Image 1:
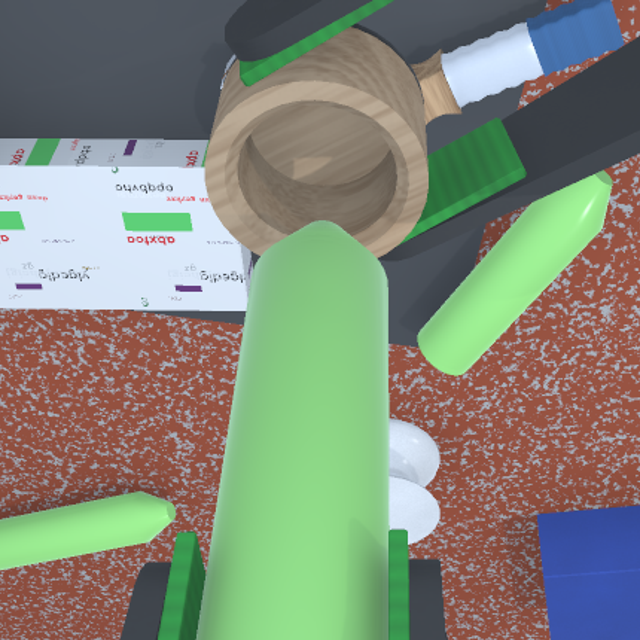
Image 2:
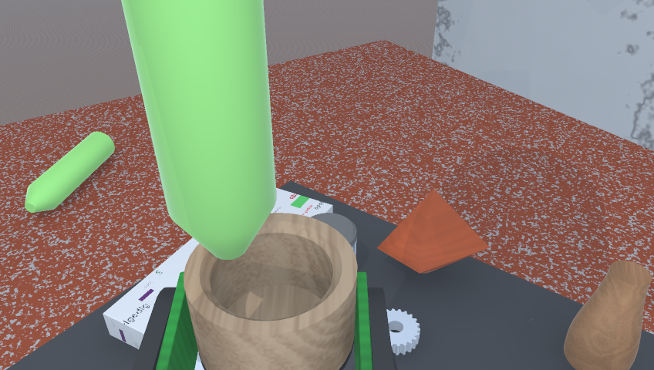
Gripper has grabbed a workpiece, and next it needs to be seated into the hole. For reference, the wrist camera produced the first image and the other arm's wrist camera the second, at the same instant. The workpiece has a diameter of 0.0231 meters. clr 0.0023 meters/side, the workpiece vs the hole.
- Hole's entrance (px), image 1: (317, 183)
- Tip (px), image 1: (323, 238)
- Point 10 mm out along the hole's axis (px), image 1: (314, 217)
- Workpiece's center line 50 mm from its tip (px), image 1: (308, 449)
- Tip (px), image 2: (229, 247)
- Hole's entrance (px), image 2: (271, 265)
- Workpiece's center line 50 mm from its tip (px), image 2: (199, 33)
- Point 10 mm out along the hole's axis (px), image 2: (268, 231)
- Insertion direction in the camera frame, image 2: [0.00, 0.82, 0.57]
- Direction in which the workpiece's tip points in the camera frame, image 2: [0.00, 0.82, 0.57]
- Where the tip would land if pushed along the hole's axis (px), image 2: (230, 251)
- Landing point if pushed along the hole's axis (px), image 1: (323, 234)
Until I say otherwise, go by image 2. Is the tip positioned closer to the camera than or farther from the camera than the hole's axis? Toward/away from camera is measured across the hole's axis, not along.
Farther
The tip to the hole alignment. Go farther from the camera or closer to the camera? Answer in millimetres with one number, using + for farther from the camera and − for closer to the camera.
-6.4
